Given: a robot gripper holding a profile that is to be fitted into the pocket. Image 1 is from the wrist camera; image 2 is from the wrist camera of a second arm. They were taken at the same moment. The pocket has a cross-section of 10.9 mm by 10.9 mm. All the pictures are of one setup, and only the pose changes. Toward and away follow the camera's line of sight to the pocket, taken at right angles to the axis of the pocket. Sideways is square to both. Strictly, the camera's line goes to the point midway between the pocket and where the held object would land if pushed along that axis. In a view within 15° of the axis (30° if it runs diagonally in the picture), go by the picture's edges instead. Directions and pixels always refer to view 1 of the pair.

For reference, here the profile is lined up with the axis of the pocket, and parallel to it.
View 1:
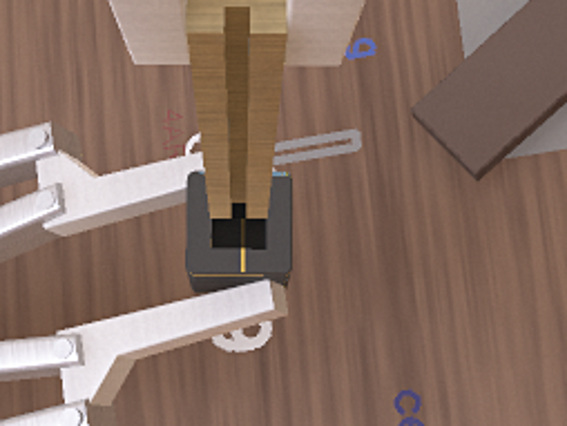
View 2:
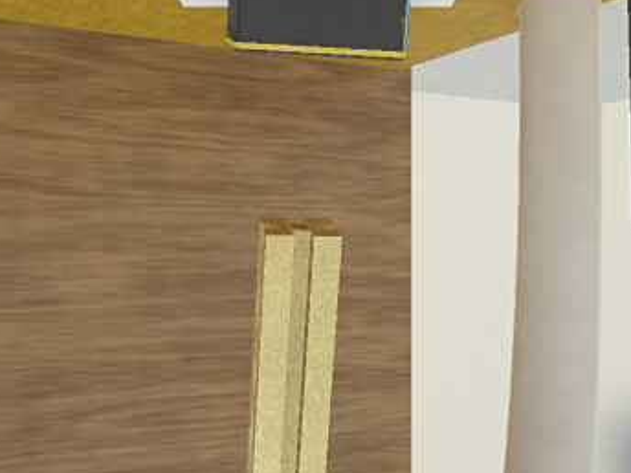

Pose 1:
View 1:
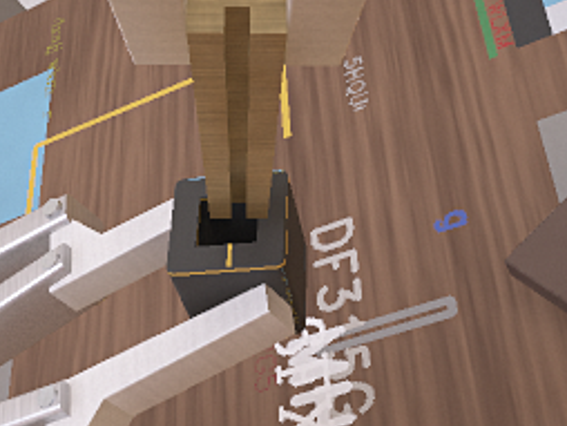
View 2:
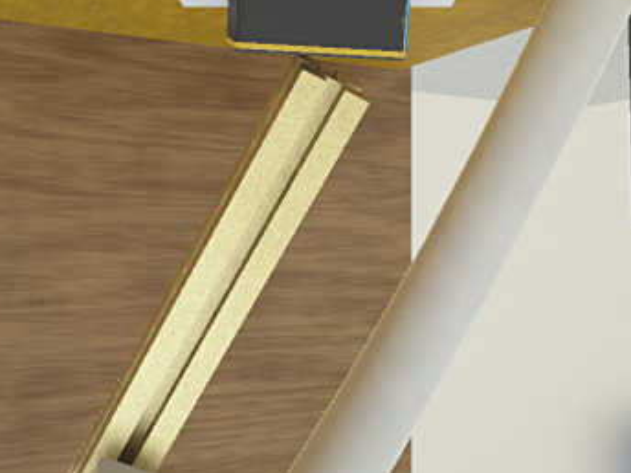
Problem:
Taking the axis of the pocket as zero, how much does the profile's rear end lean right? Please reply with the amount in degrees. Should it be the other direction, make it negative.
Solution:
+4
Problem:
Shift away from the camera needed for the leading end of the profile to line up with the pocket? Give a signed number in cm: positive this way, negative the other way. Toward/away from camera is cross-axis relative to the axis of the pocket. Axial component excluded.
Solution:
-0.27
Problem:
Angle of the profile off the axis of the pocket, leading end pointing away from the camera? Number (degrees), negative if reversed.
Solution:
+26
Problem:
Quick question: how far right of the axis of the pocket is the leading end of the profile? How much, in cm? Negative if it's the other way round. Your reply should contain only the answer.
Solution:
+0.35
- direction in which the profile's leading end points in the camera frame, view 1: [0.00, 0.16, 0.99]

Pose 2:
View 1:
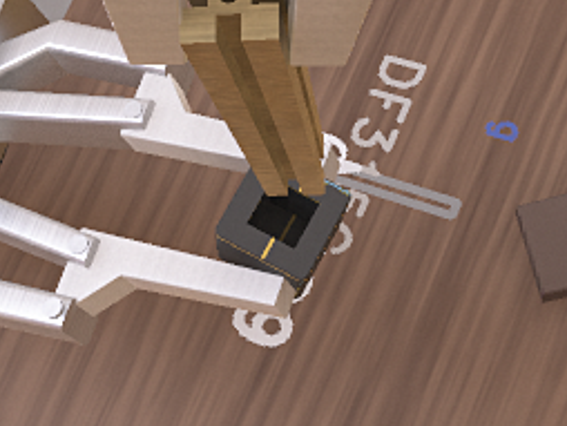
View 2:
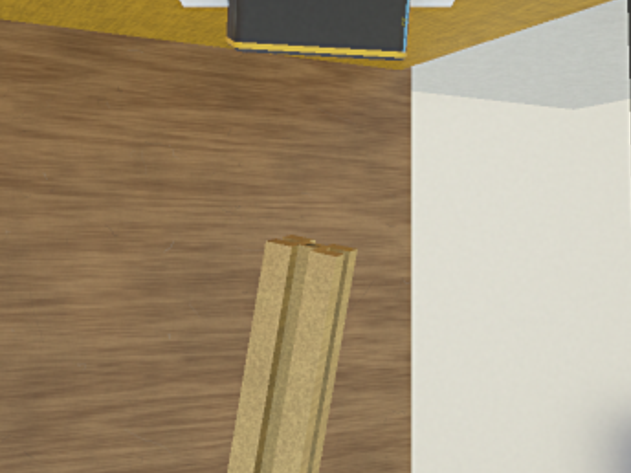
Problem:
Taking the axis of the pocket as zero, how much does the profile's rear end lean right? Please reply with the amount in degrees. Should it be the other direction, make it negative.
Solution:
-8
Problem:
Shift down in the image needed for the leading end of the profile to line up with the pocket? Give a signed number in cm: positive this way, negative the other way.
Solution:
+0.18
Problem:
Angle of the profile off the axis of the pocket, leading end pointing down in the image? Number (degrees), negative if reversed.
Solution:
-3
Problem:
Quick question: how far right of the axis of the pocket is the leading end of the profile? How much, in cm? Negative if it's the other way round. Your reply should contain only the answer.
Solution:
+0.11
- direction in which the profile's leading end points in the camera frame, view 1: [0.14, 0.10, 0.99]

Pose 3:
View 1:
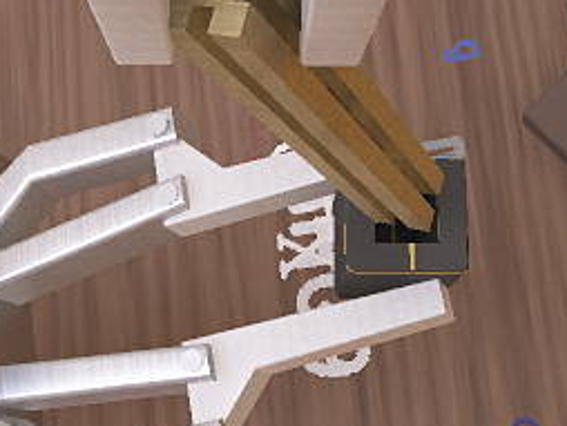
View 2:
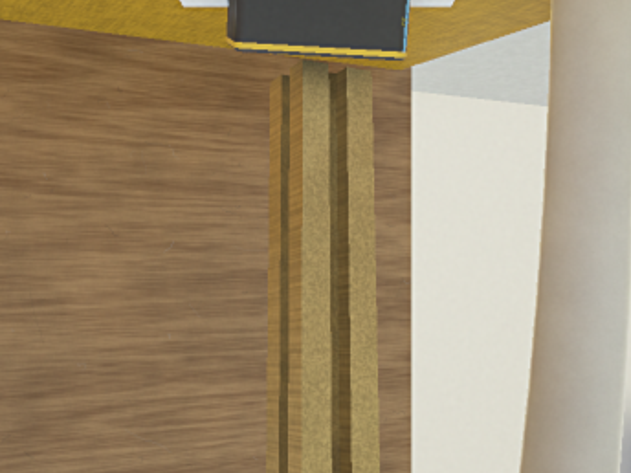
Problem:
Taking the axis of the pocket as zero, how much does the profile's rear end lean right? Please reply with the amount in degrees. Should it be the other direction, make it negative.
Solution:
-21
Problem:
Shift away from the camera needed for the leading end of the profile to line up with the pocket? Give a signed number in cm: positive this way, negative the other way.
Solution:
-0.13
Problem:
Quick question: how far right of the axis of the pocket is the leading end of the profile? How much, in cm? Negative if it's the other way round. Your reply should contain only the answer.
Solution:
-0.09
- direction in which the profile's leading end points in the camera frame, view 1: [0.40, 0.19, 0.90]

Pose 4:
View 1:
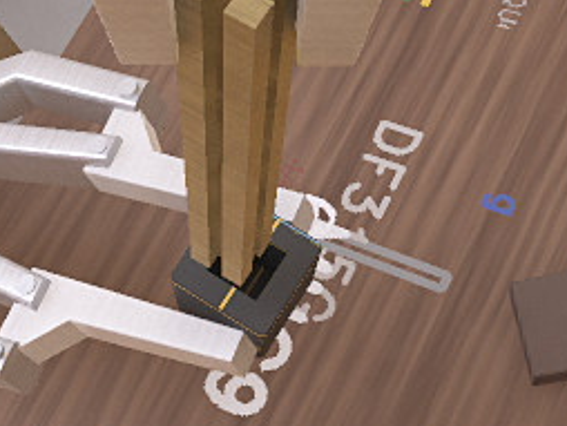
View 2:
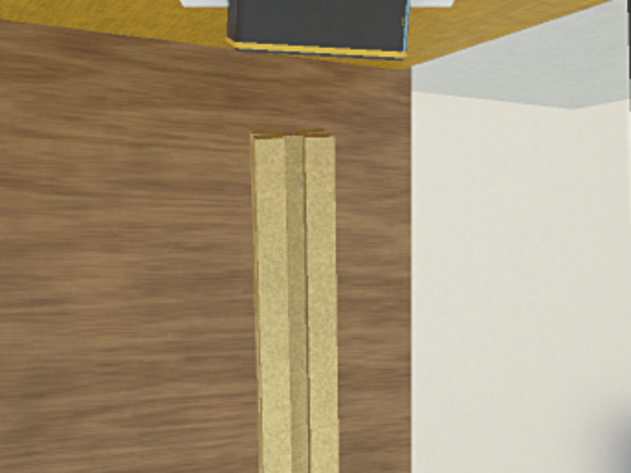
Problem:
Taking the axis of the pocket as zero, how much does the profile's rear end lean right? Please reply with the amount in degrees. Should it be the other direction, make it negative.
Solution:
0
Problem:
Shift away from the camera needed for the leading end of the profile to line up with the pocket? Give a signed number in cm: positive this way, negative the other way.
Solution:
+0.09
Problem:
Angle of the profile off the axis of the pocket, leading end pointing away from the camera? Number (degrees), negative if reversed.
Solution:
-5
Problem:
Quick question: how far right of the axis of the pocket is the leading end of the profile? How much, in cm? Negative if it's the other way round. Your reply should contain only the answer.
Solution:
-0.28
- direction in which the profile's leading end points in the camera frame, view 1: [-0.02, 0.31, 0.95]

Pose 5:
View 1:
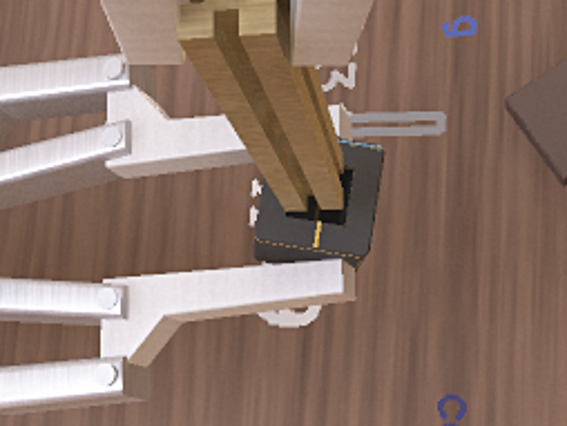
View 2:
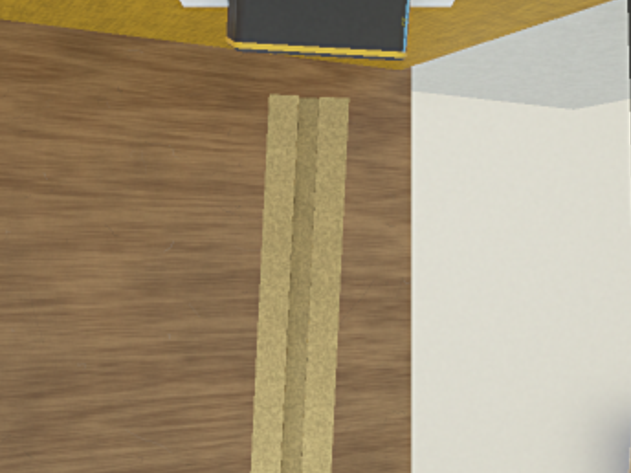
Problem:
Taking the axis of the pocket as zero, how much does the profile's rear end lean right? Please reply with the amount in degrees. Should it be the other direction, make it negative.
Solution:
-10
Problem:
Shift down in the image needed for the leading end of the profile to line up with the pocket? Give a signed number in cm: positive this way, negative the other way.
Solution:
+0.03
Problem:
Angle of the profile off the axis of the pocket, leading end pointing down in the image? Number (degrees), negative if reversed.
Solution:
+1
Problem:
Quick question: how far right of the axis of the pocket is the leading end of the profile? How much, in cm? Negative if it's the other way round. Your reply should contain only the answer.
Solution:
-0.15
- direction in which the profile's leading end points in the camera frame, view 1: [0.18, 0.14, 0.97]
